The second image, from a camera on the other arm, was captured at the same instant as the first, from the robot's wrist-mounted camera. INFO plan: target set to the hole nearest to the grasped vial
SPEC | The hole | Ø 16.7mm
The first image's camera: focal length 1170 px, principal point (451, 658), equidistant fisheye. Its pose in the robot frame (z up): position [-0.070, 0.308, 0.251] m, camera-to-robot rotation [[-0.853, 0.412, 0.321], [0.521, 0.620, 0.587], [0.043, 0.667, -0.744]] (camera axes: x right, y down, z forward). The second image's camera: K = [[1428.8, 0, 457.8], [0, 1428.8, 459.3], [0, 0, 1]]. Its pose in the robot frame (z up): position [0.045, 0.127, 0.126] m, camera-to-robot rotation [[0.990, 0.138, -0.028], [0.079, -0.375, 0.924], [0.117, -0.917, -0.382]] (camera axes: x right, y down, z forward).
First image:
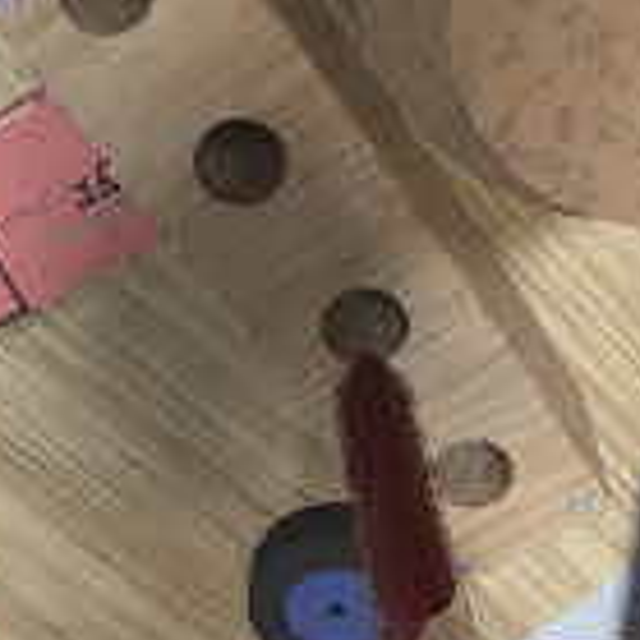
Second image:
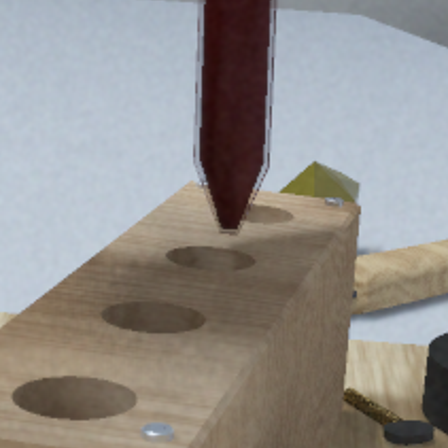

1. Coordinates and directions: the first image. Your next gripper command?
Swing the grasped vial's rear end 8° left and 6° to the near side, pivoting on its tip. Move the grasped vial 4.3 mm to the near side. Then slide it straight in.
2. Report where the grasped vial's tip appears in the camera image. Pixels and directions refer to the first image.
(365, 358)
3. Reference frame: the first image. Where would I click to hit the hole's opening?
(364, 327)
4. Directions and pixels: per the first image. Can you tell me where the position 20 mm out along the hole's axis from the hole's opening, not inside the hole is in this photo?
(362, 377)
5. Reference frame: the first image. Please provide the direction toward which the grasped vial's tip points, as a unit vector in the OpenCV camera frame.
[-0.17, -0.74, 0.65]
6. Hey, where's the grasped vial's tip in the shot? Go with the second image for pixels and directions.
(228, 233)
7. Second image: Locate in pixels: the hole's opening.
(211, 258)
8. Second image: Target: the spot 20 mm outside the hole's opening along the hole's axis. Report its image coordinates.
(216, 152)
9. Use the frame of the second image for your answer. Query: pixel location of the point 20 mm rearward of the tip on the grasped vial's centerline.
(233, 125)
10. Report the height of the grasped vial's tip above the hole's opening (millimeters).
4.3
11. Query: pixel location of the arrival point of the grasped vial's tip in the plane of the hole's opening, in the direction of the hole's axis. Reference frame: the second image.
(227, 255)
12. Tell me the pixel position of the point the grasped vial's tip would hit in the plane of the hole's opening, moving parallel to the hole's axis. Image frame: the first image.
(365, 348)
